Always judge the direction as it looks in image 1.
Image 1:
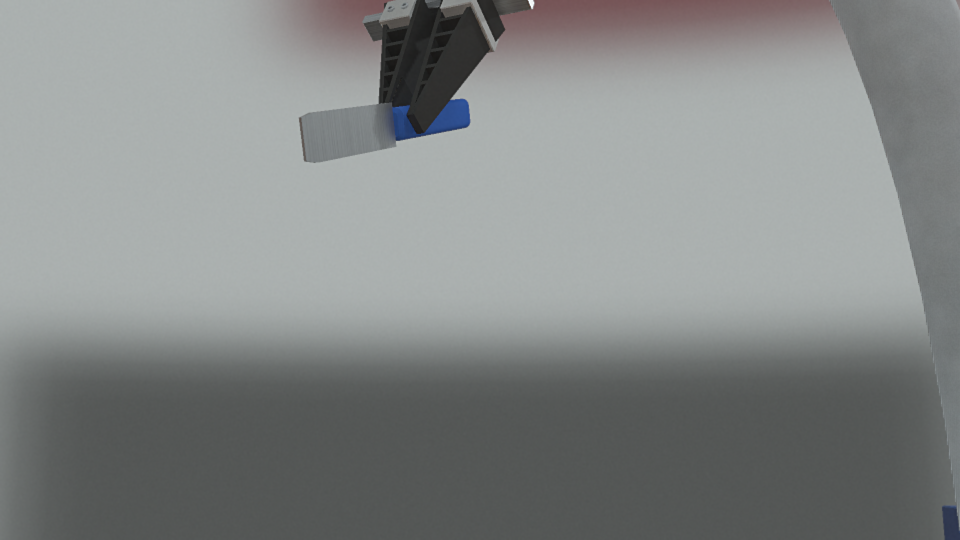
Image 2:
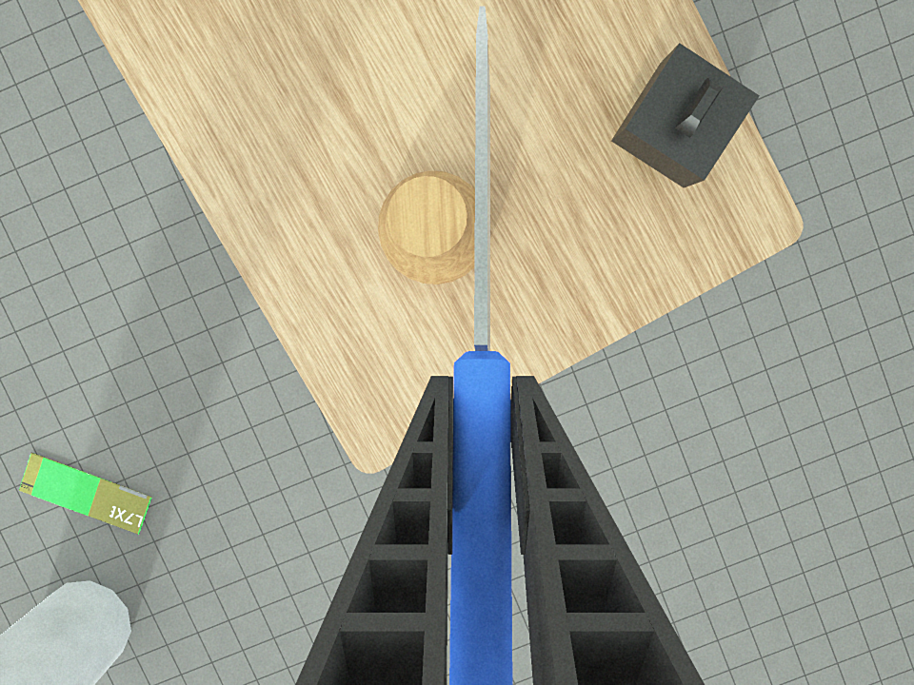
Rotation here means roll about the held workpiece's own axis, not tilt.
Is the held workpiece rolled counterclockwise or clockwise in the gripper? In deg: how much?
Clockwise, 4°
